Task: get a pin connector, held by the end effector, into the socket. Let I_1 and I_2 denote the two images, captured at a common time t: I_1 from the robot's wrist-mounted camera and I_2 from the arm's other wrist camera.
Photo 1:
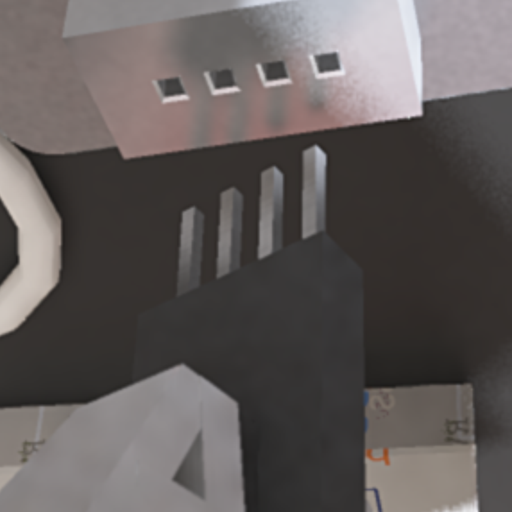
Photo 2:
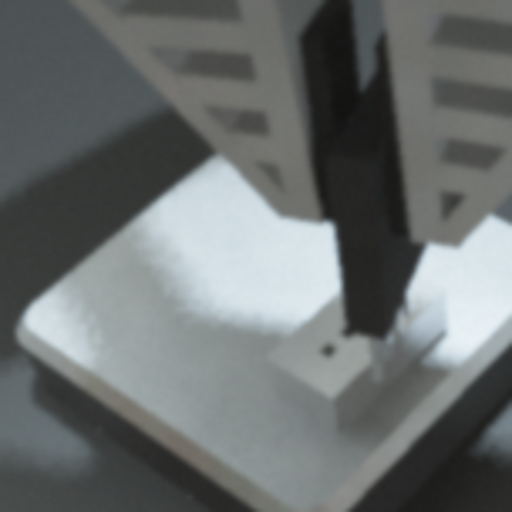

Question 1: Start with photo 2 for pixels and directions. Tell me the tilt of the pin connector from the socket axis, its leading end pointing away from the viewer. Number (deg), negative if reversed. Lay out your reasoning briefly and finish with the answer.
Leading end at (392, 344)
30 mm back along its center line: (376, 139)
If it were straight, that would be at (371, 143)
The difference has a component of 2.8 px away from the viewer
At about 6.48 px/mm, that's 2.8 / 6.48 = 0.4 mm
Its rear end leans asin(0.4 / 30) = 1° that way, so its leading end points toward the viewer
=> -1
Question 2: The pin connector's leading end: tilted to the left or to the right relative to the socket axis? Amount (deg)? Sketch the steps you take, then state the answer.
Leading end at (392, 344)
30 mm back along its center line: (376, 139)
If it were straight, that would be at (371, 143)
The difference has a component of 4.7 px to the right
At about 10.53 px/mm, that's 4.7 / 10.53 = 0.4 mm
Its rear end leans asin(0.4 / 30) = 1° that way, so its leading end points to the left
=> left, 1°
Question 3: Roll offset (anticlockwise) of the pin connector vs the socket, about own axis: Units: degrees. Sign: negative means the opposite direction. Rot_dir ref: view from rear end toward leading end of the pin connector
22
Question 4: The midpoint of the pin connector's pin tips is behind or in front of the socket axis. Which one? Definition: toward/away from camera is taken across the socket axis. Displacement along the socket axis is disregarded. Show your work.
Photo 2: leading end at (392, 344), socket at (357, 322)
Photo 1: leading end at (252, 184), socket at (248, 77)
Let g be the gap along the axis, d the offset away from photo 2's camera, and s the offset to the right in photo 2
s ≈ 3.8 mm
In photo 2 it looks -3.1 mm out along the axis: 0.67 g + 0.74 d - 0.02 s = -3.1
In photo 1 it looks 6.9 mm out along the axis: 0.68 g - 0.66 d + 0.32 s = 6.9
Solving: g = 2.3 mm, d = -6.2 mm
=> in front
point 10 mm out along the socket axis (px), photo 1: (239, 195)
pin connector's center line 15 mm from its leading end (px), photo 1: (244, 363)
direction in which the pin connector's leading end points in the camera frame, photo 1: [-0.01, -0.88, 0.47]
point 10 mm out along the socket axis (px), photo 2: (349, 264)
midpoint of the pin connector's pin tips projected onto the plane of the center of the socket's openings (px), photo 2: (394, 357)
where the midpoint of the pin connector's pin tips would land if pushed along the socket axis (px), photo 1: (253, 159)
